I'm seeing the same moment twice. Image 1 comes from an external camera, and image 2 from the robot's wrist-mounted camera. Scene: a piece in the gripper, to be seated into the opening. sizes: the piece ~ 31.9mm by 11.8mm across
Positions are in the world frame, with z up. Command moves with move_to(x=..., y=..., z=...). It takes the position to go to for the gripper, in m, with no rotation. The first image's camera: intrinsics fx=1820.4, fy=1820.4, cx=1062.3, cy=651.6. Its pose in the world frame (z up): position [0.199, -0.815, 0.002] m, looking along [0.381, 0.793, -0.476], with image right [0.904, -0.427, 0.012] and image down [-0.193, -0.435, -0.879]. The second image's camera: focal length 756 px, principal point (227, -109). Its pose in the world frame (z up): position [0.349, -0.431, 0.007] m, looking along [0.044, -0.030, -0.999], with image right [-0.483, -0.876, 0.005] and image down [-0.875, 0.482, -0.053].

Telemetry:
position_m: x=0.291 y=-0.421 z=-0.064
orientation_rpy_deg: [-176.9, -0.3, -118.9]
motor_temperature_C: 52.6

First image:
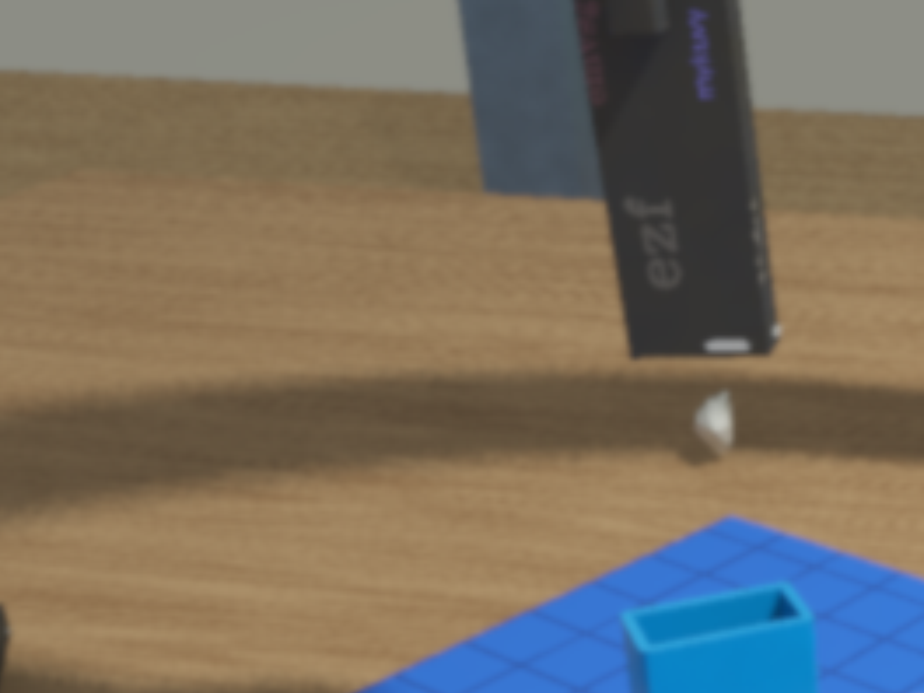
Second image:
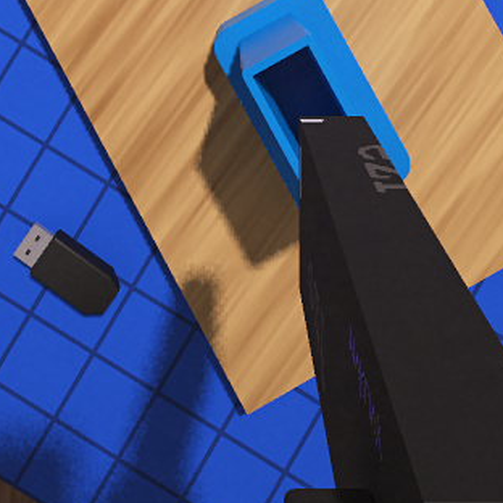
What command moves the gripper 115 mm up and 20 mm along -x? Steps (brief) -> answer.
Now at x=0.291 y=-0.421 z=-0.064
Move by x=-0.020 y=0.000 z=0.115
x: 0.291 - 0.020 = 0.271
y: -0.421 + 0.000 = -0.421
z: -0.064 + 0.115 = 0.051
Answer: move_to(x=0.271, y=-0.421, z=0.051)
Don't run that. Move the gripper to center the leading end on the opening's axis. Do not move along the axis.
move_to(x=0.288, y=-0.424, z=-0.064)
